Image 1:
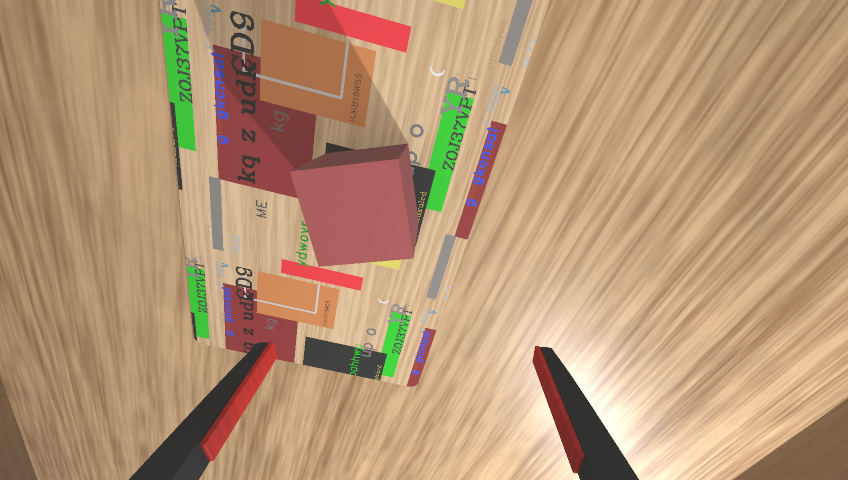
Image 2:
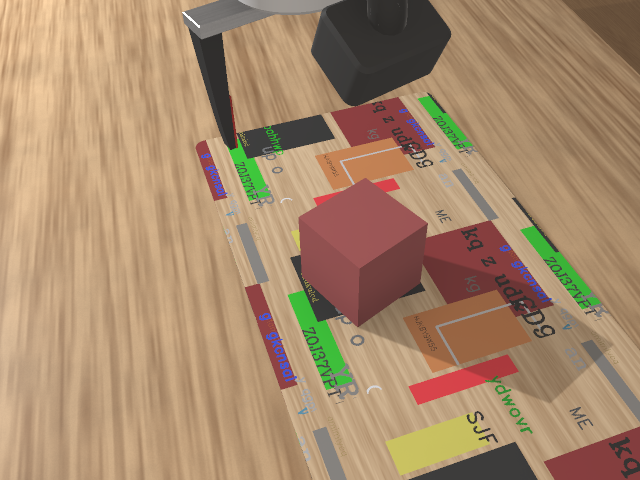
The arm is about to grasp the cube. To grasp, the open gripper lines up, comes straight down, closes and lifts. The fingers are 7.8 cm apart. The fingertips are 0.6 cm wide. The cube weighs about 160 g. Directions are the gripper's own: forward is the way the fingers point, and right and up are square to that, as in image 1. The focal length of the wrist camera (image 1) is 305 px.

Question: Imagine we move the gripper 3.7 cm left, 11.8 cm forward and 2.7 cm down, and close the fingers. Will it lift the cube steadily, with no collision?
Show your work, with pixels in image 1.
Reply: Open fingertips: (313, 251) and (424, 252)
Their height above the table: 2.3 cm
Way in: clear.
Between the pads: nothing. They close 0.4 cm to the side of it.
Answer: No

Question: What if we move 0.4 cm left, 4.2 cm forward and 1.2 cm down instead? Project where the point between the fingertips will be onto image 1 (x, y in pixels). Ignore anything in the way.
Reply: (404, 299)

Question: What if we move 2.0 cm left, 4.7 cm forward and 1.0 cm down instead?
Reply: (369, 290)

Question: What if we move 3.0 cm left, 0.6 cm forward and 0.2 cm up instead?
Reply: (313, 330)

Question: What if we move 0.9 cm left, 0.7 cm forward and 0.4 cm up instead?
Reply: (376, 324)

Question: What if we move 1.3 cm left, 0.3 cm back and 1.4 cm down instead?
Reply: (363, 390)

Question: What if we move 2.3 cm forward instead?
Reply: (409, 303)

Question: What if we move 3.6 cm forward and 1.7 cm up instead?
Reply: (410, 248)

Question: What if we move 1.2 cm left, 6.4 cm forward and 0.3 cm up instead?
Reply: (391, 247)
